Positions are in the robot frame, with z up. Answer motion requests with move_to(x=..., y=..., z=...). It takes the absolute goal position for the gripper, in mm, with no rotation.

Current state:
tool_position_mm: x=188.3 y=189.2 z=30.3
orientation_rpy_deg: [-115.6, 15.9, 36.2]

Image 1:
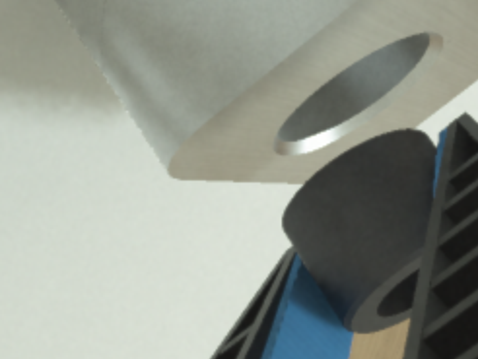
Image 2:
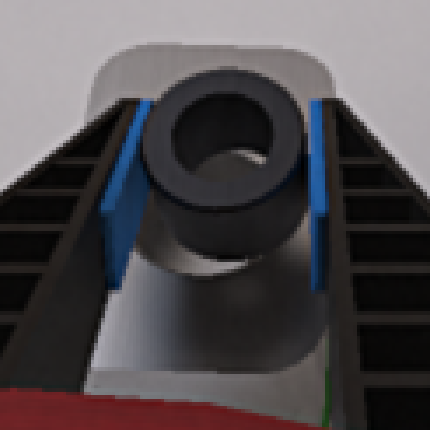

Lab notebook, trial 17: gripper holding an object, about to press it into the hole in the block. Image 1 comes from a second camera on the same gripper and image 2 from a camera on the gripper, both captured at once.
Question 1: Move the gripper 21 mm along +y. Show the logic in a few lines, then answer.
Now at x=188.3 y=189.2 z=30.3
Move by x=0.0 y=21.0 z=0.0
x: 188.3 + 0.0 = 188.3
y: 189.2 + 21.0 = 210.2
z: 30.3 + 0.0 = 30.3
Answer: move_to(x=188.3, y=210.2, z=30.3)
